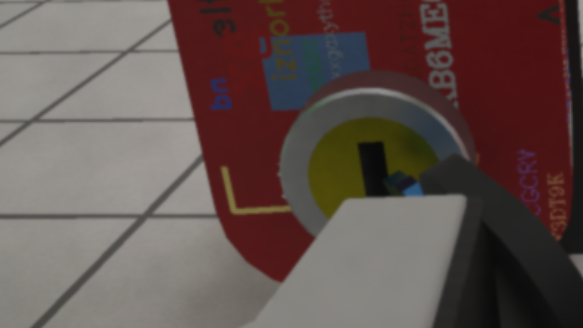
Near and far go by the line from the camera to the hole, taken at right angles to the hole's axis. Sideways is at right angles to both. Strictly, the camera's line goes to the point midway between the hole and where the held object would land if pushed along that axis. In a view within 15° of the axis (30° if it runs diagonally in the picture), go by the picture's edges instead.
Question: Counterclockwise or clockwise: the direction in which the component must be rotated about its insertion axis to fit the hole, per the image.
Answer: clockwise

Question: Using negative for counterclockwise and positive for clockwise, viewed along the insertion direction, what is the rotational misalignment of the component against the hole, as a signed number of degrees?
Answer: -19°

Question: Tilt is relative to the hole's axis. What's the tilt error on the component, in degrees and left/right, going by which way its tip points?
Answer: 25° left

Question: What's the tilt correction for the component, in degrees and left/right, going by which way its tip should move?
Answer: 25° right

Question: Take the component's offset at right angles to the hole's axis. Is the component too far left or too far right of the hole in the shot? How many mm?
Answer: Right, 1.9 mm

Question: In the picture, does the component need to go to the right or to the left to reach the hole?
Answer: It needs to go to the left.

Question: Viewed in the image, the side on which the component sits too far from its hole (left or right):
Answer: Right

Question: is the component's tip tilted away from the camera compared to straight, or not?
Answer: yes

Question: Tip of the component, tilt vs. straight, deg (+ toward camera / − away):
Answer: -13°

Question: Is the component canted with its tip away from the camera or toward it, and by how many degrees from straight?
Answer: Tip away from the camera, 13°

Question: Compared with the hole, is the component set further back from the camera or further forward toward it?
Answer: Further forward

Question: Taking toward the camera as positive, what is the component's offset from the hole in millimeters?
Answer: 2.7 mm

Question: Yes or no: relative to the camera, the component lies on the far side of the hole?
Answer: No
